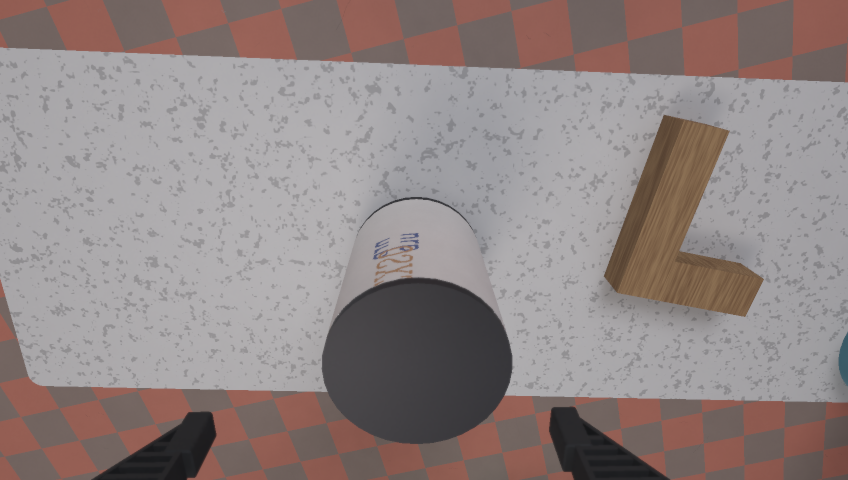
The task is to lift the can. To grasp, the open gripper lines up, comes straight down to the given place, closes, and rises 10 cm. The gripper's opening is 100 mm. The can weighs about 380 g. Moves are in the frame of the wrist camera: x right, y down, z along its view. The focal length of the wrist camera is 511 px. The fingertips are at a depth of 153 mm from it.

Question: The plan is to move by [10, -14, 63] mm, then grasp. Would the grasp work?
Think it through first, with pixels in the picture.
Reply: Open fingertips: [300, 337] and [537, 335]
Their height above the table: 90 mm
Way in: clear.
The fingers overlap it by 20 mm from their tips.
Width at the pads: 73 mm
Once gripped, the pads press on it head-on.
Weight: about 380 g
Center of mass: [416, 301], 4 mm horizontally from the middle of where it's gripped
The pads can hold that.
Answer: Yes.

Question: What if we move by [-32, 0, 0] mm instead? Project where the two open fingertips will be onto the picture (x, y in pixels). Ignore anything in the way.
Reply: [108, 423] and [443, 419]

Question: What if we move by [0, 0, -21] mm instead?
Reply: [181, 453] and [569, 447]

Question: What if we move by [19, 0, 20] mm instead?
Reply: [295, 402] and [590, 398]

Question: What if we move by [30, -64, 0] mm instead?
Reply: [316, 208] and [649, 205]
